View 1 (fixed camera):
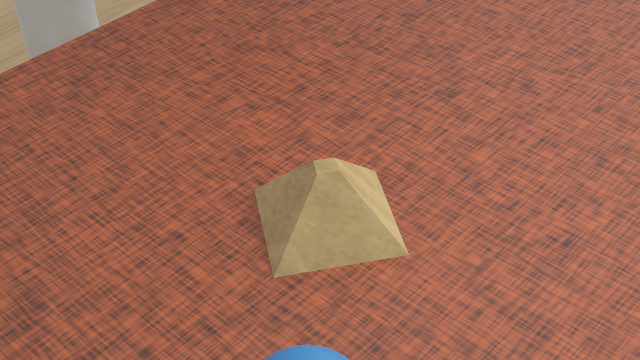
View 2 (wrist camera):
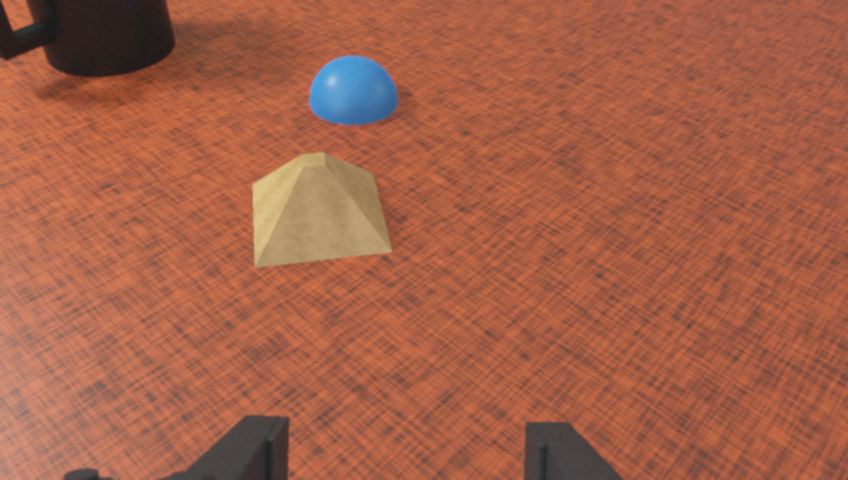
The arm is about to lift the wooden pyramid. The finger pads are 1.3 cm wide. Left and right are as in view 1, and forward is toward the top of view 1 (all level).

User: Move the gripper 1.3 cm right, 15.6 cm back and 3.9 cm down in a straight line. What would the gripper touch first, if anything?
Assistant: The wooden pyramid
